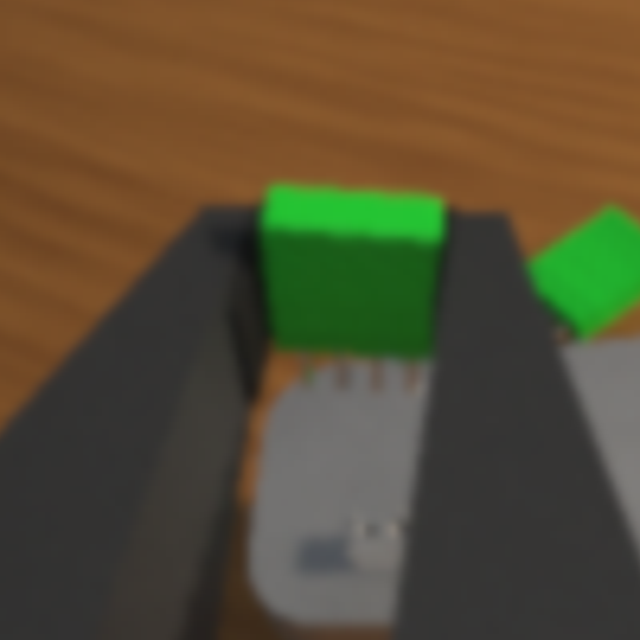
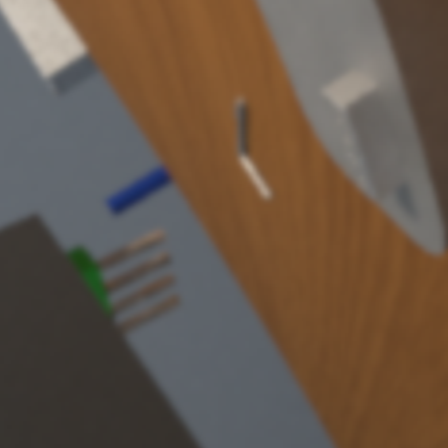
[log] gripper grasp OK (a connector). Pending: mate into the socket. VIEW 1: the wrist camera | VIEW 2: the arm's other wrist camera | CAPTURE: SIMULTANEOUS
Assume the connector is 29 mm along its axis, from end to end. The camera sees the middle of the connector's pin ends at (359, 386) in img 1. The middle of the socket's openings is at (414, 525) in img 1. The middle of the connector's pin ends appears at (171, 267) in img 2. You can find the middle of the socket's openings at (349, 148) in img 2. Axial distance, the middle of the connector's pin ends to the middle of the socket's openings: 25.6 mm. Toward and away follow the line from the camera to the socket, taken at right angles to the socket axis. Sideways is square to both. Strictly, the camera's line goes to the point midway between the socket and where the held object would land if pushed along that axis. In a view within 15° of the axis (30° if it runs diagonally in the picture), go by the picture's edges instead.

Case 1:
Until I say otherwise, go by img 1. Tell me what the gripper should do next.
Tilt the connector's tail end 8 degrees left and 11 degrees farther from the camera, pivoting on its tip. Roll it 2 degrees counterclockwise, as seen from its tail end. Move the connector 0.6 mm right. Then push it straight in.
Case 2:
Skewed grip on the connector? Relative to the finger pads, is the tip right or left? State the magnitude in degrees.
6 degrees left
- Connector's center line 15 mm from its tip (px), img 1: (356, 303)
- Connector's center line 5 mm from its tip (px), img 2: (134, 287)
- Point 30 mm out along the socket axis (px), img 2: (137, 283)
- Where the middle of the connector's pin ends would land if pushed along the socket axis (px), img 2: (350, 152)
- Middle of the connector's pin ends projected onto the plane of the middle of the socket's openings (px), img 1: (409, 525)
